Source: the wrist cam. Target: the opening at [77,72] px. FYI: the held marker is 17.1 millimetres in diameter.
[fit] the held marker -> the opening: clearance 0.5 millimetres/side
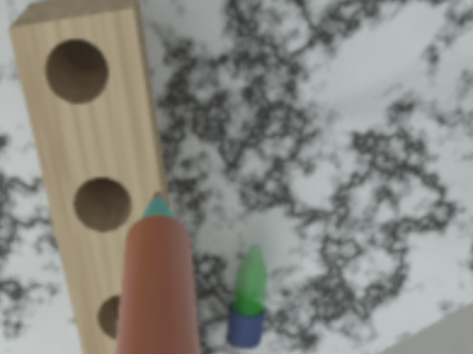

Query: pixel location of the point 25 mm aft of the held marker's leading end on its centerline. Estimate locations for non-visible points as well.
[157, 225]
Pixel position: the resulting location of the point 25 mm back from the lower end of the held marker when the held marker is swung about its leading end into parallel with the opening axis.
[157, 225]
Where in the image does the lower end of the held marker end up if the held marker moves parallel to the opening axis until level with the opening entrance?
[157, 191]
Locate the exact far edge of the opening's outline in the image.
[73, 103]
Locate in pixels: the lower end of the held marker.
[157, 193]
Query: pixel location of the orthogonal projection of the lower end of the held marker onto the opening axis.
[76, 73]
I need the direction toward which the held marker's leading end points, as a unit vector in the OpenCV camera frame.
[0.00, -0.51, 0.86]
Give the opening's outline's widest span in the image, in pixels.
67
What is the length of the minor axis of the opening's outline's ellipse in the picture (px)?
63
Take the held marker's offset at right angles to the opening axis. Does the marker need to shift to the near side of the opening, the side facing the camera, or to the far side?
near
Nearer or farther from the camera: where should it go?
nearer
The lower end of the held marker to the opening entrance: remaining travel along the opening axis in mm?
Unclear from nearly end-on: probably 0 to 15 mm. A look from the side would settle it.
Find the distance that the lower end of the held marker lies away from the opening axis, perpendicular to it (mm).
41.9
